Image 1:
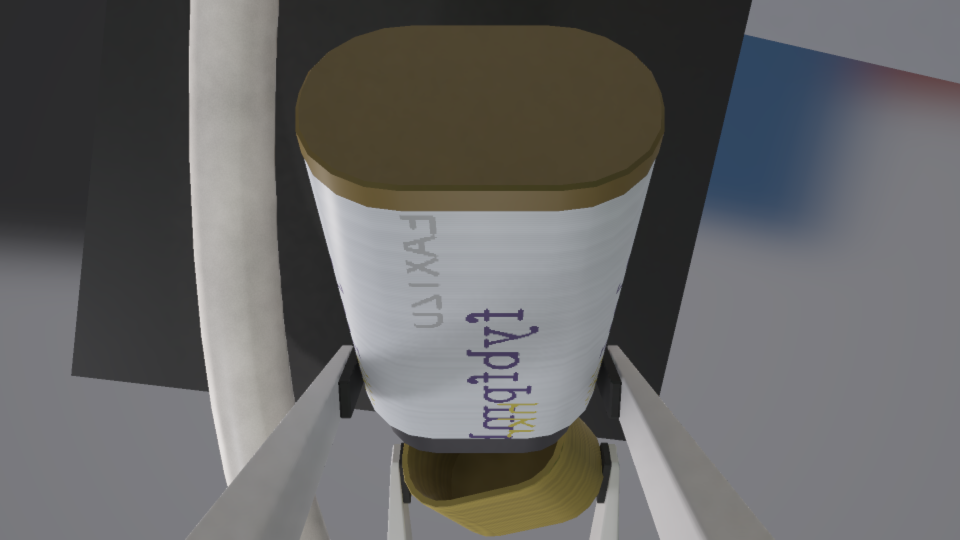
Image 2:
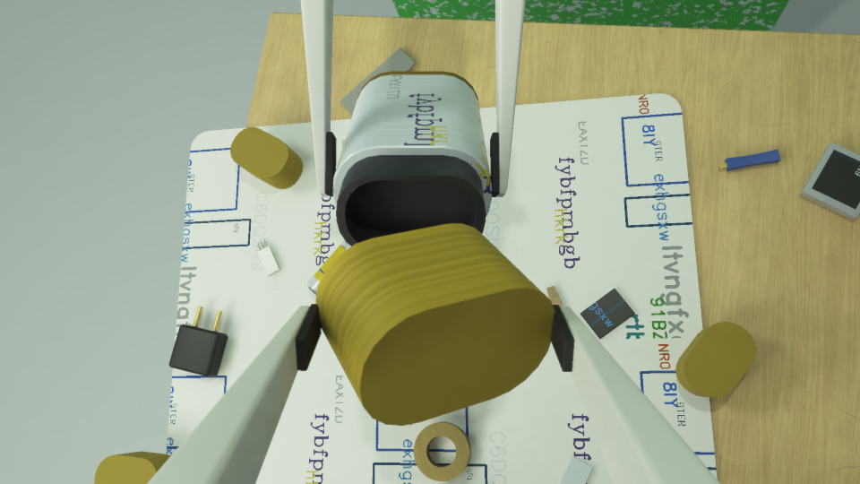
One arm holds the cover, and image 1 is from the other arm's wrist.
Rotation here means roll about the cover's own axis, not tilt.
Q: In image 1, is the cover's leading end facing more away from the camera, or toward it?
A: toward
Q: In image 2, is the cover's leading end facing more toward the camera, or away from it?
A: away
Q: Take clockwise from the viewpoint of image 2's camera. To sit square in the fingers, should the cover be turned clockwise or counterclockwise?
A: counterclockwise
